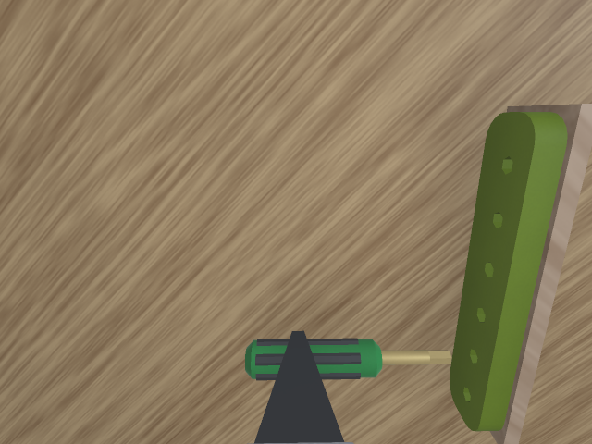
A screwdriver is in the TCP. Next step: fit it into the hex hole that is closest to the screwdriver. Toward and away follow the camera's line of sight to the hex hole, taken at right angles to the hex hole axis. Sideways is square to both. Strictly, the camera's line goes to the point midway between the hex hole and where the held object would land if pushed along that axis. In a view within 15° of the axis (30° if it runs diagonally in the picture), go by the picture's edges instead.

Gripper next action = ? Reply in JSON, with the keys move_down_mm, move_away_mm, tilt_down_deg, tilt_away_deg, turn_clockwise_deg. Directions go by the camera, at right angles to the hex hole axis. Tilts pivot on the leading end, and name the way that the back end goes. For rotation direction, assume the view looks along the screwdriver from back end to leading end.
{"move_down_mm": 0.0, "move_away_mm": 0.0, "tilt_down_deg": 0, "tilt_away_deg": 0, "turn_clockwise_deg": 0}

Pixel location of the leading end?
(449, 356)

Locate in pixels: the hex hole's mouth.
(473, 356)

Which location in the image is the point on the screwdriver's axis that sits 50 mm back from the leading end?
(338, 358)

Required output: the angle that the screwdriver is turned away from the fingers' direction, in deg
90 deg

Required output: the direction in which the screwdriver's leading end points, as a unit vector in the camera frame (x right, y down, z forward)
[1.00, -0.01, 0.01]

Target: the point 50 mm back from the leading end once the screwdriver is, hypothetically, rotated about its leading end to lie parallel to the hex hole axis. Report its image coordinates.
(338, 358)

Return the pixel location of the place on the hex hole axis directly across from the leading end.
(449, 356)

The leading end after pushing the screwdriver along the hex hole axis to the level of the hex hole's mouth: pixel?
(473, 356)

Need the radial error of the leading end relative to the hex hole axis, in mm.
0.0 mm
